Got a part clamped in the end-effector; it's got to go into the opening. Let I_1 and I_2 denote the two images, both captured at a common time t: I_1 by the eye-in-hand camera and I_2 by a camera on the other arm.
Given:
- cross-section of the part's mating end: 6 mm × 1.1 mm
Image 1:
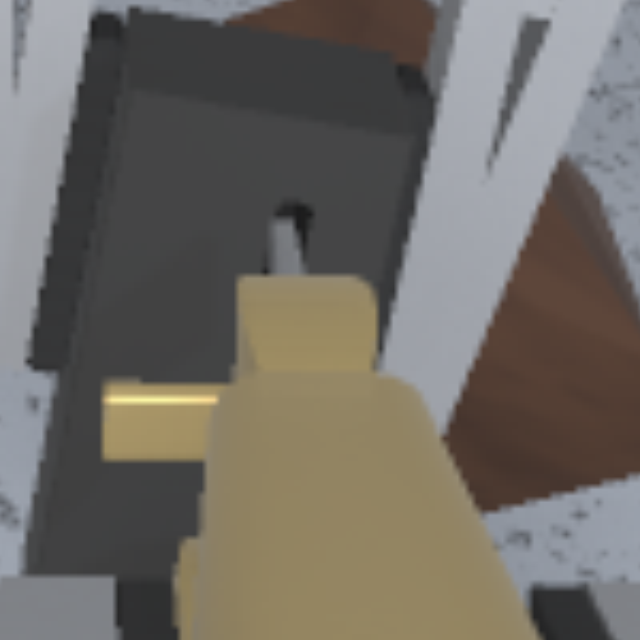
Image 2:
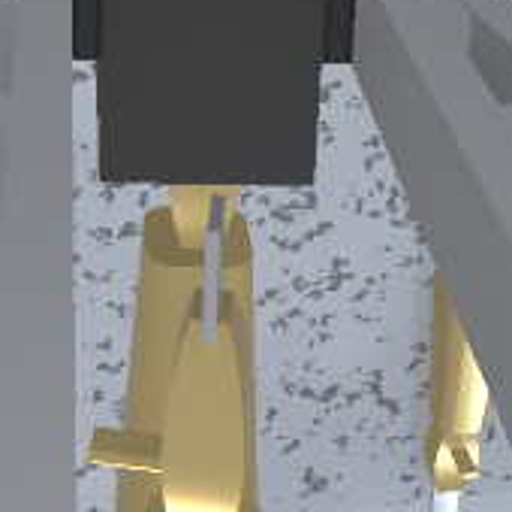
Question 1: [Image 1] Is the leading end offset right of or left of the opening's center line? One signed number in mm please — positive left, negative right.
+0.2
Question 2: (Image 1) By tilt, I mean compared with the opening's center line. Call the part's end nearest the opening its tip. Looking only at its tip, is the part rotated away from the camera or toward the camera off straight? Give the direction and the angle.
Away from the camera, 2°
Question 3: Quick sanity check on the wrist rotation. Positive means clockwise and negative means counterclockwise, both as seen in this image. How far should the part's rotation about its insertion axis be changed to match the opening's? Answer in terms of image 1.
10°
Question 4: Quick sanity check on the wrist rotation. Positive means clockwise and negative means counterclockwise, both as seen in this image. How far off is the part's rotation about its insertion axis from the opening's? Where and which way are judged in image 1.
-10°
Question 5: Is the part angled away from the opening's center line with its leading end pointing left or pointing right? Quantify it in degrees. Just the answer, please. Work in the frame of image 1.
left, 1 deg
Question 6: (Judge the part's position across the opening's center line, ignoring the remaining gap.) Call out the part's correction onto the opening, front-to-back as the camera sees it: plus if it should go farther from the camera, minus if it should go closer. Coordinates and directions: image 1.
+1.6 mm
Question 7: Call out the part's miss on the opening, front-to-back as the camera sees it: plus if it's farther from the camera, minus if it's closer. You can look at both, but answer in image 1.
-1.6 mm
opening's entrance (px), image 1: x=283, y=261
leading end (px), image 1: x=281, y=273
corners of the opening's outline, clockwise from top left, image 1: x=279, y=199, x=314, y=205, x=288, y=323, x=253, y=317
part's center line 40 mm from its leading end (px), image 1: x=335, y=586
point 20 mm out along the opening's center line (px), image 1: x=304, y=405
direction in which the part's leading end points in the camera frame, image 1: [0.01, -0.36, 0.93]
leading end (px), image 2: x=216, y=212
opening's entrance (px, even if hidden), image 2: x=226, y=132
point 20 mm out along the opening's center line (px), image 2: x=216, y=359
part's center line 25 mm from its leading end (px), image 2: x=204, y=495
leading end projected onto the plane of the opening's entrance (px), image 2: x=219, y=141
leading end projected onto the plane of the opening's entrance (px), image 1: x=276, y=233
